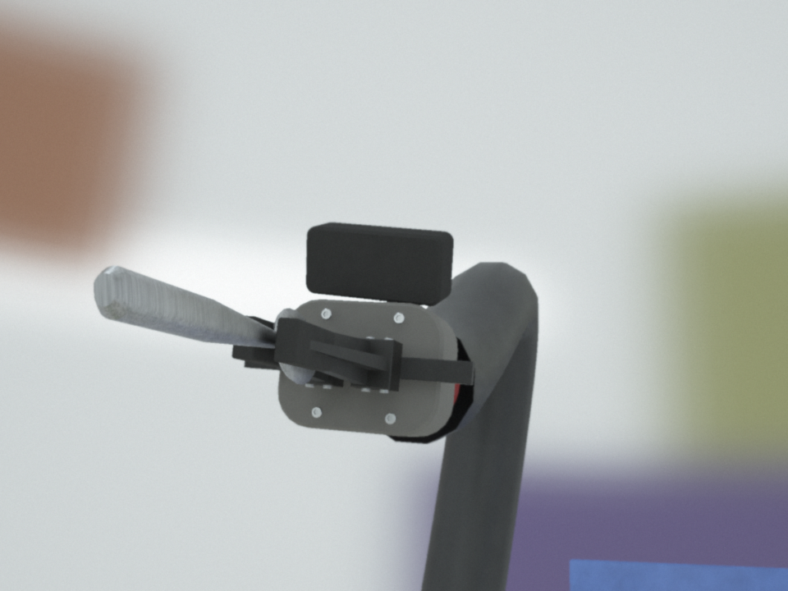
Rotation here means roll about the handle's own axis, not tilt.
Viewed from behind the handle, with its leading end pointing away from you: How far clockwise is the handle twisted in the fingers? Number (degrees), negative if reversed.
12
